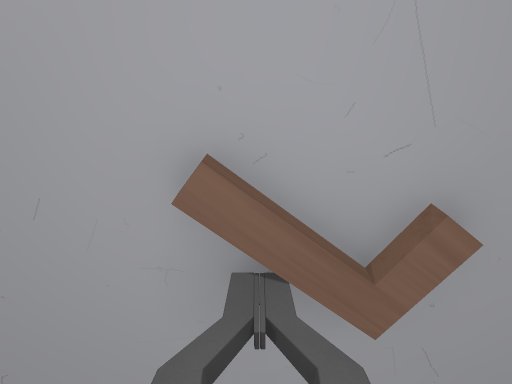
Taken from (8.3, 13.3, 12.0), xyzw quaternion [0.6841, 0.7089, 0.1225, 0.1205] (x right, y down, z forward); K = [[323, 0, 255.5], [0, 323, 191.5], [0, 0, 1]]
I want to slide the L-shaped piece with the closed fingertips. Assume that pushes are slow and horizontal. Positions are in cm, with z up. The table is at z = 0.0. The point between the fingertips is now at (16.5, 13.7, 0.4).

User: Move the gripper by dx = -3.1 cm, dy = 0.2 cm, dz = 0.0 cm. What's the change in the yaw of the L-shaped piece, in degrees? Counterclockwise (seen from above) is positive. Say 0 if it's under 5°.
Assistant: -27
